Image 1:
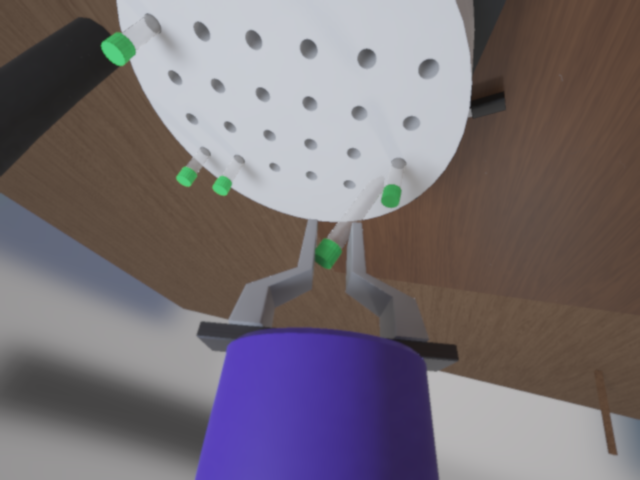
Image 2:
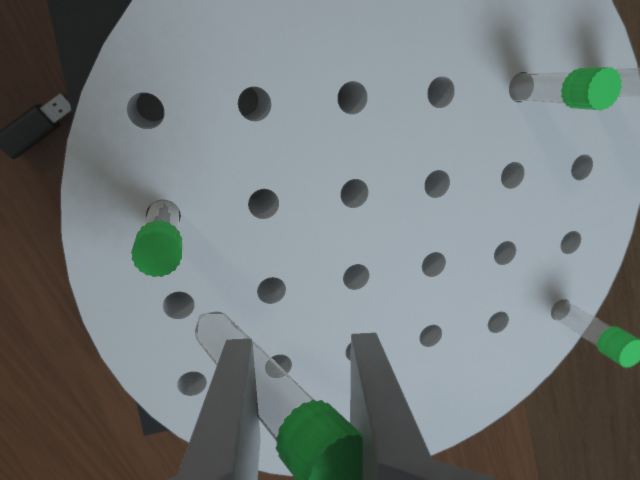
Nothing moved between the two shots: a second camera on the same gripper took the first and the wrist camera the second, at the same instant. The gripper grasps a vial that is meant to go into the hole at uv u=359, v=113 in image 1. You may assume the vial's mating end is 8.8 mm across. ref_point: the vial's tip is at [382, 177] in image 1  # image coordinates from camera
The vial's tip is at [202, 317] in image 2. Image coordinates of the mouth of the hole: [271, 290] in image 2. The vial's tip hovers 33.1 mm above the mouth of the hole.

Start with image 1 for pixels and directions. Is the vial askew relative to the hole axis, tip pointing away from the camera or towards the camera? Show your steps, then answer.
If it were straight, the vial would be seen about 45° from end-on
It's seen about 50° from end-on
Its back end leans 50 - 45 = 5° away from the camera, so its tip points towards the camera
So: Towards

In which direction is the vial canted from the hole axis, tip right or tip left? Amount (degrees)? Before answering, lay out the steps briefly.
Tip at [382, 177]
50 mm back along its center line: [332, 245]
If it were straight, that would be at [362, 254]
The difference has a component of 31.0 px left
At about 2.17 px/mm, that's 31.0 / 2.17 = 14.3 mm
Its back end leans asin(14.3 / 50) = 17° that way, so its tip points right
So: 17° right

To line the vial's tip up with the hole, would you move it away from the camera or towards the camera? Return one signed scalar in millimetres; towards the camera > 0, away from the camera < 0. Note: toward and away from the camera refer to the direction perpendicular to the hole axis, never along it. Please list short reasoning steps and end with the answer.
Image 1: tip at [382, 177], hole at [359, 113]
Image 2: tip at [202, 317], hole at [271, 290]
Let g be the gap along the axis, d the offset away from image 1's camera, and s the offset to the right in image 1
s ≈ 22.9 mm
In image 1 it looks 25.2 mm out along the axis: 0.58 g + 0.81 d - 0.09 s = 25.2
In image 2 it looks -0.4 mm out along the axis: 0.45 g - 0.84 d - 0.31 s = -0.4
Solving: g = 33.3 mm, d = 9.8 mm
So: 9.8
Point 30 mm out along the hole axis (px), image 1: [346, 147]
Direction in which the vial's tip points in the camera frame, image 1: [0.56, -0.73, 0.40]
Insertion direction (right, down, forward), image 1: [0.29, -0.81, 0.51]
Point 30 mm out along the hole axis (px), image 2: [290, 336]
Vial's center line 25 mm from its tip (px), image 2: [242, 361]
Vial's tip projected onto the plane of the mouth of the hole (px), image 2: [199, 267]
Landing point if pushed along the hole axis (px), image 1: [392, 138]

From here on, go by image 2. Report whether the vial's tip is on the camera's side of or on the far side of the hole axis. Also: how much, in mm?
14.4 mm to the camera's side

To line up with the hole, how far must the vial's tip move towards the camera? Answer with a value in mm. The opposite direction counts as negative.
-14.4
